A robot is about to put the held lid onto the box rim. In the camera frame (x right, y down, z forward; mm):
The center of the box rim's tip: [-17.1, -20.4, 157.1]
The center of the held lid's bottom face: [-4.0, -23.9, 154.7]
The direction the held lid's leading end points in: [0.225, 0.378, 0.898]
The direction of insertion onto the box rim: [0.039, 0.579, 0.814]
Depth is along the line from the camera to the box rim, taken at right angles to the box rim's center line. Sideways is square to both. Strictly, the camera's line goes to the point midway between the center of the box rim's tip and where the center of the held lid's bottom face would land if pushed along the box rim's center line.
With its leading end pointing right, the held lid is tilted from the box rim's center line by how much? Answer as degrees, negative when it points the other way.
12
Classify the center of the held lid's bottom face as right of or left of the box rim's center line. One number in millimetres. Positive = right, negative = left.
13.3
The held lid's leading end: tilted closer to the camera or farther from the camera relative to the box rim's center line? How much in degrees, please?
11° farther
